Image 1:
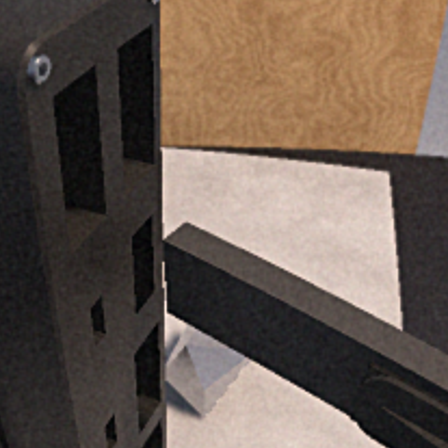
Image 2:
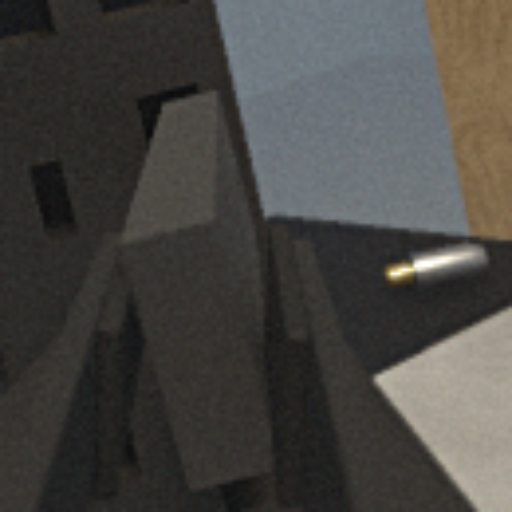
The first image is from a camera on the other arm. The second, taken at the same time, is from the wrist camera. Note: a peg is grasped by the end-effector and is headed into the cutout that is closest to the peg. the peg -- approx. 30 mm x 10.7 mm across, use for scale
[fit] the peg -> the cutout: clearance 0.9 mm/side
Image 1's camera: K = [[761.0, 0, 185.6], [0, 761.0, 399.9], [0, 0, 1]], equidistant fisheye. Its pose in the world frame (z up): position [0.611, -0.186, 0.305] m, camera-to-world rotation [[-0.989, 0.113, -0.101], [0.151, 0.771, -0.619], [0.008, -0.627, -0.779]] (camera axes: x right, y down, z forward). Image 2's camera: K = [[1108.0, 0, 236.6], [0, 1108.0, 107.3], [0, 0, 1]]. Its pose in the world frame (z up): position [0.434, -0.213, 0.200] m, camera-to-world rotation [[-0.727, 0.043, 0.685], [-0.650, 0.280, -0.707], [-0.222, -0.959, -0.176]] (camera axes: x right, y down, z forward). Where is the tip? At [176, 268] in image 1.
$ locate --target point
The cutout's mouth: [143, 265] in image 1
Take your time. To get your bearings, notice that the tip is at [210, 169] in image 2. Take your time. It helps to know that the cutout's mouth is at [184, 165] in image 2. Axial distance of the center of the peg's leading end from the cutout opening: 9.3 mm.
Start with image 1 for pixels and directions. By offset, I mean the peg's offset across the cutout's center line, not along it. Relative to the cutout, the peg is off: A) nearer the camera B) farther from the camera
B
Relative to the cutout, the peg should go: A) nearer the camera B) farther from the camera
A
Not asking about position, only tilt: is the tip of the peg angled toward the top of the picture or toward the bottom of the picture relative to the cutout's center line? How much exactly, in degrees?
8.1° up
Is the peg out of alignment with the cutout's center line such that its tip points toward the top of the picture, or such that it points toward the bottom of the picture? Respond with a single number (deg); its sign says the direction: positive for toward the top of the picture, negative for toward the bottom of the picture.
8.1
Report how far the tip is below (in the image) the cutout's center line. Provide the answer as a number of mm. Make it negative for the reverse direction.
-2.4
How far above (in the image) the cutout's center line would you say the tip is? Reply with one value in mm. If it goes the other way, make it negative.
2.4
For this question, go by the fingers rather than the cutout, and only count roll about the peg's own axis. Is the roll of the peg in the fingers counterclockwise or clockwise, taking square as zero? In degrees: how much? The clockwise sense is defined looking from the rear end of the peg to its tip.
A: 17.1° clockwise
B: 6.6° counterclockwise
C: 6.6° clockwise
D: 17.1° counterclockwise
D
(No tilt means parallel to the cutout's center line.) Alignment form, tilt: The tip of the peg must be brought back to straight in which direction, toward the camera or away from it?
The tip must be brought back 9.2° toward the camera.
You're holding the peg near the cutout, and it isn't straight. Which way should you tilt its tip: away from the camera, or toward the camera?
toward
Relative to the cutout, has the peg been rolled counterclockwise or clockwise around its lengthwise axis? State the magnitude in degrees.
1.7° counterclockwise
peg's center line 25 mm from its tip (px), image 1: [242, 303]
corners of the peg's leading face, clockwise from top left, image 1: [162, 239], [185, 221], [187, 293], [166, 312]
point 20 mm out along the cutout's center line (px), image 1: [202, 285]
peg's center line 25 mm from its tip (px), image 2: [208, 201]
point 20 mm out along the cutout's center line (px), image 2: [203, 184]
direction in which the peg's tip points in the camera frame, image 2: [-0.01, -0.17, 0.99]
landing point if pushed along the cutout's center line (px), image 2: [201, 161]
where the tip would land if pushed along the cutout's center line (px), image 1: [149, 259]
